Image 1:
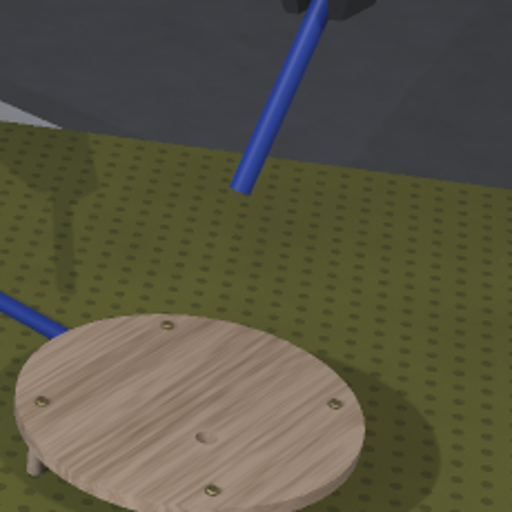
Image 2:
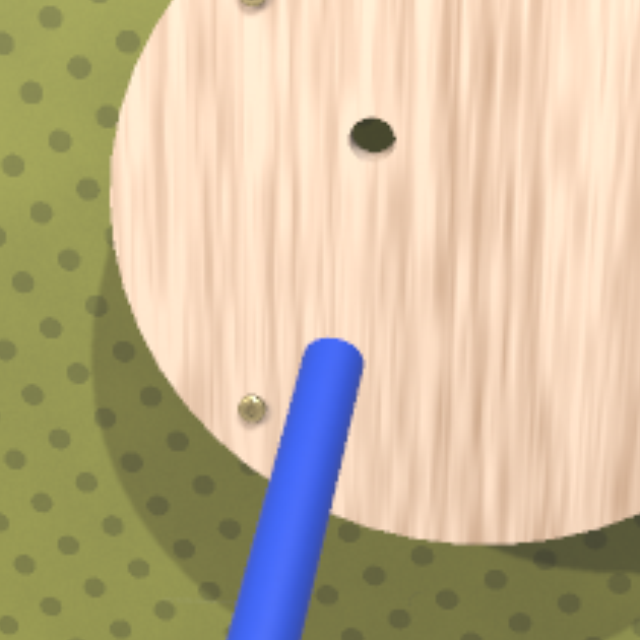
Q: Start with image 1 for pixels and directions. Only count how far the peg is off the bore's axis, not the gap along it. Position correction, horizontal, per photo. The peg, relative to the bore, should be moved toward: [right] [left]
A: Right
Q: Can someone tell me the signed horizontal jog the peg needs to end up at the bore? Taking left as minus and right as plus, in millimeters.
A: +2.1 mm
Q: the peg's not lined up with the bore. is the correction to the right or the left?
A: to the right
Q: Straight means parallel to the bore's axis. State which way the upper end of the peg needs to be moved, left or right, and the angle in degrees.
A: Left, 14 degrees
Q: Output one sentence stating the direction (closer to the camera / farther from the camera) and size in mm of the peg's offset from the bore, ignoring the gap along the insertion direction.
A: The peg is 1.0 mm closer to the camera.
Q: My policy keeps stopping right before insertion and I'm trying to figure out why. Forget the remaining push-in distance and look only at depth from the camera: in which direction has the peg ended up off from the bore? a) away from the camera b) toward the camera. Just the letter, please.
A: b
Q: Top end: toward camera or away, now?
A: away
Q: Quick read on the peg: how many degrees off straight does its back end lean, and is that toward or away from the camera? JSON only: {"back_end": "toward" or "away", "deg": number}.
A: {"back_end": "away", "deg": 15}
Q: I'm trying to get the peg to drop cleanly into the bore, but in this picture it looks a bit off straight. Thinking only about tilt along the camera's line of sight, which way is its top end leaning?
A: Away from the camera
